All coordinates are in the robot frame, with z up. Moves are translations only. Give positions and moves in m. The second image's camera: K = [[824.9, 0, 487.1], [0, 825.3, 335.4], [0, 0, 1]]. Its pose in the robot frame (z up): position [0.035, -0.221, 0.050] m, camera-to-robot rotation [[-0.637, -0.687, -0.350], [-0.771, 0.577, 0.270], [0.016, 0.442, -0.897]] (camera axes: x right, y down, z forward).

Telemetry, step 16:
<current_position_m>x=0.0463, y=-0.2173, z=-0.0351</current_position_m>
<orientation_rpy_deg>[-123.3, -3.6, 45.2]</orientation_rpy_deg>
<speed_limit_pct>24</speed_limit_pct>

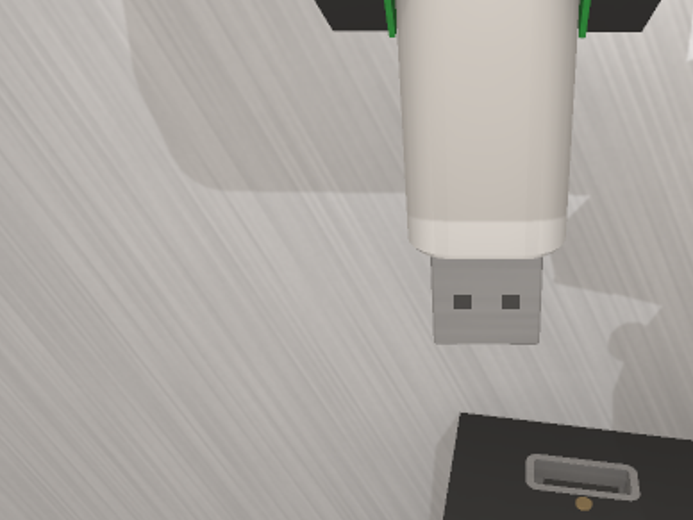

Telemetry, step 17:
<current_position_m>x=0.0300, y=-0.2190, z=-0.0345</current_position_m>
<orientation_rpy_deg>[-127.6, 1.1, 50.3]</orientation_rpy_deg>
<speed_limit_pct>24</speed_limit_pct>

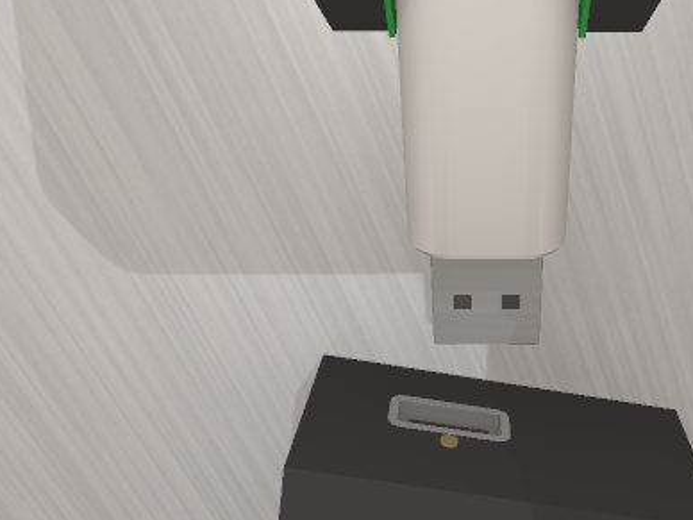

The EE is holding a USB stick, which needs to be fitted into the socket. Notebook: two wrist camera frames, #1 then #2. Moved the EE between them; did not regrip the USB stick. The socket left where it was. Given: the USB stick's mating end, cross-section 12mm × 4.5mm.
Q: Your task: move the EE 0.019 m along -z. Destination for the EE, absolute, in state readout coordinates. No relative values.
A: x=0.0300, y=-0.2190, z=-0.0535
